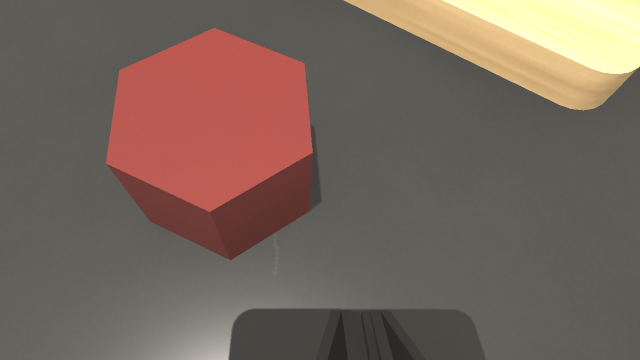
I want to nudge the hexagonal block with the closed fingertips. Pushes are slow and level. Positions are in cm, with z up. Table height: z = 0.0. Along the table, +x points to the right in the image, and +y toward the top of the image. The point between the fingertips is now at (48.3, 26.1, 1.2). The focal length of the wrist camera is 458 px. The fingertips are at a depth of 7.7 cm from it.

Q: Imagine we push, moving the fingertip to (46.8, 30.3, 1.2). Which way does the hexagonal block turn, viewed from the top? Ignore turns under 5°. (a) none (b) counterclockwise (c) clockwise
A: b
